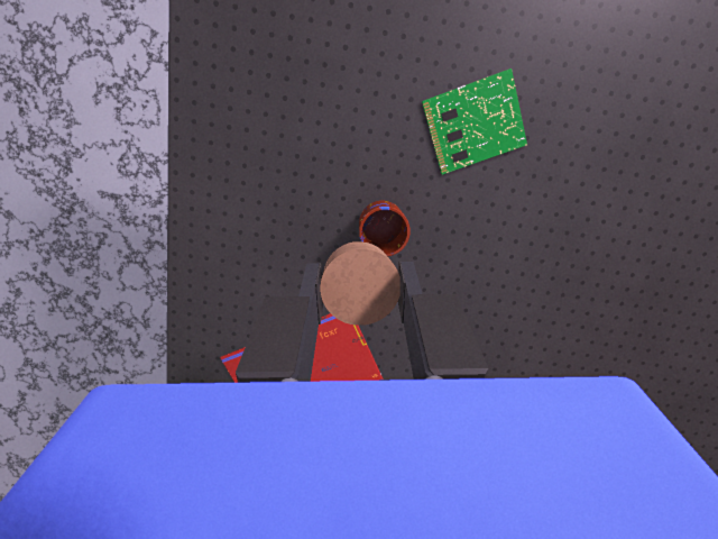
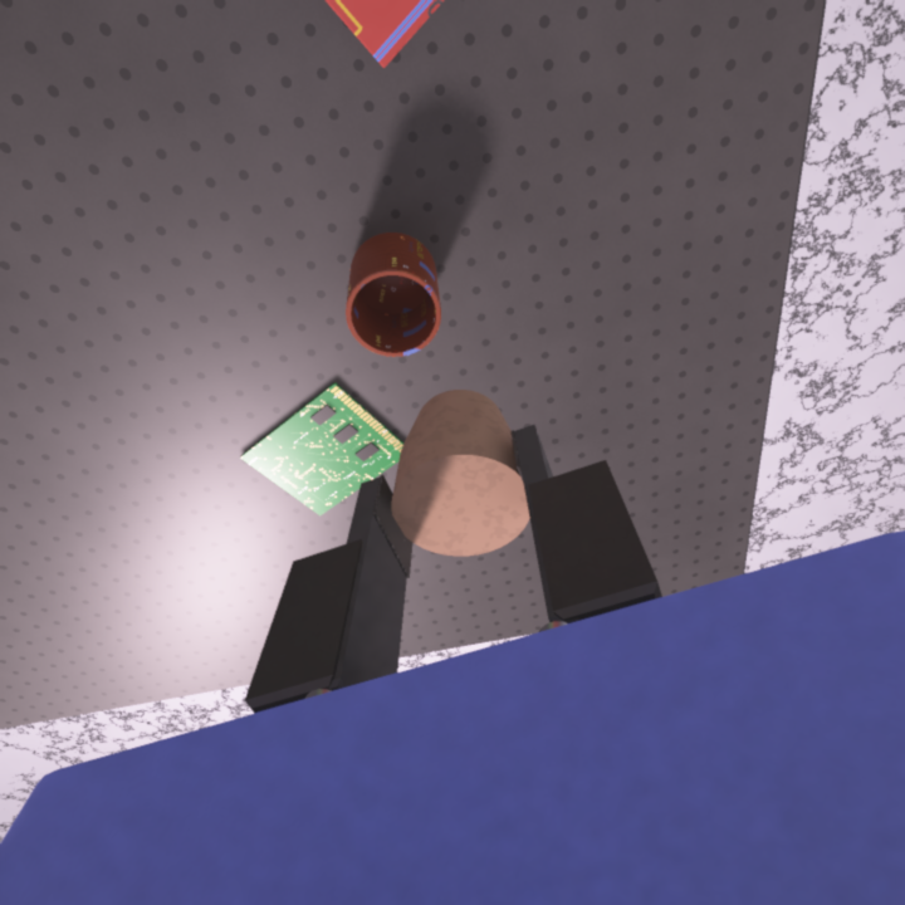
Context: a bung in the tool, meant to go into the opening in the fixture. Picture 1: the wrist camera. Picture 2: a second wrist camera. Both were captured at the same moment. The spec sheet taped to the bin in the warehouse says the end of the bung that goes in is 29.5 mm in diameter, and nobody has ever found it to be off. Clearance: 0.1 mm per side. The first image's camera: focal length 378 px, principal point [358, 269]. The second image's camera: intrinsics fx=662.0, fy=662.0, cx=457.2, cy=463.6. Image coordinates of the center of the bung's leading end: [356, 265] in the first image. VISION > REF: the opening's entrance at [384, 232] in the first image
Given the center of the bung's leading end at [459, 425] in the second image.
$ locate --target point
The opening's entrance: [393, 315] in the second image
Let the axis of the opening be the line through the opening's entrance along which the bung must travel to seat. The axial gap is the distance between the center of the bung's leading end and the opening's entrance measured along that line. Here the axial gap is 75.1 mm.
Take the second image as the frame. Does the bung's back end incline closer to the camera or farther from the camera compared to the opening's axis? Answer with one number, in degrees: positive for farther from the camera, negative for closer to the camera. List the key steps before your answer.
Leading end at [459, 425]
30 mm back along its center line: [461, 506]
If it were straight, that would be at [470, 505]
The difference has a component of 0.9 px farther from the camera
At about 3.27 px/mm, that's 0.9 / 3.27 = 0.3 mm
Its back end leans asin(0.3 / 30) = 1° that way, so its leading end points closer to the camera
Final answer: 1

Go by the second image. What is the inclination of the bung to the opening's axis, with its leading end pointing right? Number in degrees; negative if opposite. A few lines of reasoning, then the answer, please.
Leading end at [459, 425]
30 mm back along its center line: [461, 506]
If it were straight, that would be at [470, 505]
The difference has a component of 9.0 px left
At about 4.49 px/mm, that's 9.0 / 4.49 = 2.0 mm
Its back end leans asin(2.0 / 30) = 4° that way, so its leading end points right
Final answer: 4

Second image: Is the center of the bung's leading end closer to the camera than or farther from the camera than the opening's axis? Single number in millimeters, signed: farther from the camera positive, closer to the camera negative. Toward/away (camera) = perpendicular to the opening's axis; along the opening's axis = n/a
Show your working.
Leading end at [459, 425], opening at [393, 315]
Gap along the axis ≈ 75.1 mm
Pushed straight in, it lands at [442, 296]
Its miss has a component of 16.4 px closer to the camera
Scale that way ≈ 2.66 px/mm
Offset = 16.4 / 2.66 = 6.2 mm
Final answer: -6.2
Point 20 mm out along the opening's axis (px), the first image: [386, 238]
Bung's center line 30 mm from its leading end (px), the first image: [360, 287]
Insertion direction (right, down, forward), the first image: [0.00, -0.29, 0.96]
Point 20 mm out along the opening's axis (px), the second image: [394, 344]
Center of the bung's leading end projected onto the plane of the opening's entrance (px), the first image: [356, 233]

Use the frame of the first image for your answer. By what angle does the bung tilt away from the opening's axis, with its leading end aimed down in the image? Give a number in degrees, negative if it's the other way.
-1
